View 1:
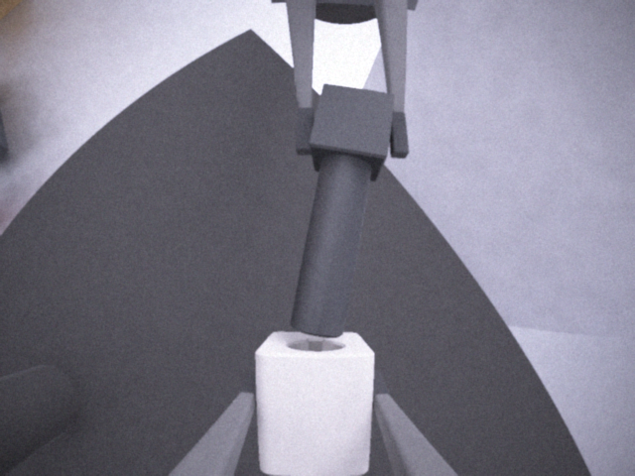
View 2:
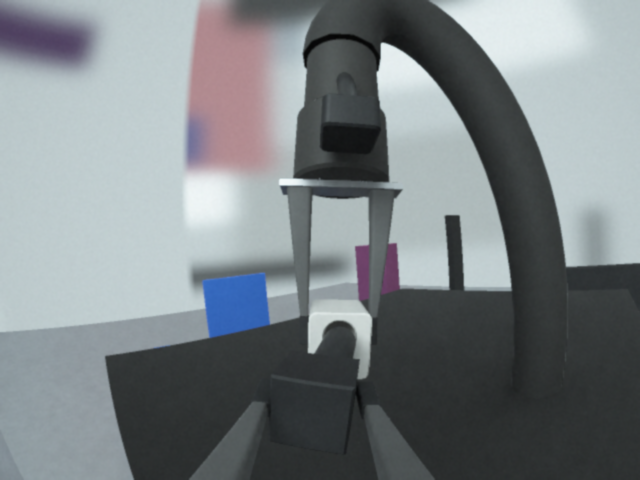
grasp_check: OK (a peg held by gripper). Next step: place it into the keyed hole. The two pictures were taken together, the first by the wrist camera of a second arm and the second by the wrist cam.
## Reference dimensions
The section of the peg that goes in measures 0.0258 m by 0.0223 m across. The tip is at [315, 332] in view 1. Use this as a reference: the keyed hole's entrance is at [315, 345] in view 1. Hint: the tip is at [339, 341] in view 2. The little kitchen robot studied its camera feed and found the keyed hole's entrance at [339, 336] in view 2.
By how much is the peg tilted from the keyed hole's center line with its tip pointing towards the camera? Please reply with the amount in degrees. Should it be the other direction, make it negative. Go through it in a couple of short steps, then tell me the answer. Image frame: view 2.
Tip at [339, 341]
50 mm back along its center line: [329, 368]
If it were straight, that would be at [345, 370]
The difference has a component of 4.7 px towards the camera
At about 1.69 px/mm, that's 4.7 / 1.69 = 2.8 mm
Its back end leans asin(2.8 / 50) = 3° that way, so its tip points away from the camera
Answer: -3

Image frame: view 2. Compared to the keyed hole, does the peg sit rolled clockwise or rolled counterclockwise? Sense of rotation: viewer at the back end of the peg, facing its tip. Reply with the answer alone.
clockwise

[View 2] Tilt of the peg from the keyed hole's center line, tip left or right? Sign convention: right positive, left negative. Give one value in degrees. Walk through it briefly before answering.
Tip at [339, 341]
50 mm back along its center line: [329, 368]
If it were straight, that would be at [345, 370]
The difference has a component of 15.5 px left
At about 1.89 px/mm, that's 15.5 / 1.89 = 8.2 mm
Its back end leans asin(8.2 / 50) = 9° that way, so its tip points right
Answer: 9

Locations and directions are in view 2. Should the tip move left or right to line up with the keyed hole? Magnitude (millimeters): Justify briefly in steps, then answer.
Tip at [339, 341], keyed hole at [339, 336]
Gap along the axis ≈ 5.2 mm
Pushed straight in, it lands at [339, 339]
Its miss has a component of 0.8 px left
Scale that way ≈ 1.44 px/mm
Offset = 0.8 / 1.44 = 0.6 mm
Answer: right, 0.6 mm

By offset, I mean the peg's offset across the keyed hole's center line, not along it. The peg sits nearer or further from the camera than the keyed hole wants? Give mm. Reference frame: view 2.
Further, 2.1 mm.
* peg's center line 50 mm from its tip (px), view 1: [337, 214]
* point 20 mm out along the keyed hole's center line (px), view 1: [316, 296]
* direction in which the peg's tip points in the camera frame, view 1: [-0.18, 0.97, -0.14]
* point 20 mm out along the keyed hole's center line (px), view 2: [341, 345]
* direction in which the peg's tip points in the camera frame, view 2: [0.16, 0.05, 0.99]
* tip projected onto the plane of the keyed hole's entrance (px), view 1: [315, 344]

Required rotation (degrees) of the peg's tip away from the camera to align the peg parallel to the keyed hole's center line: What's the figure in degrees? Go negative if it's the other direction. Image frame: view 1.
-1

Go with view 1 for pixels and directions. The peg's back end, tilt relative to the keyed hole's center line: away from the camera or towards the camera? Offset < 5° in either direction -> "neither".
neither
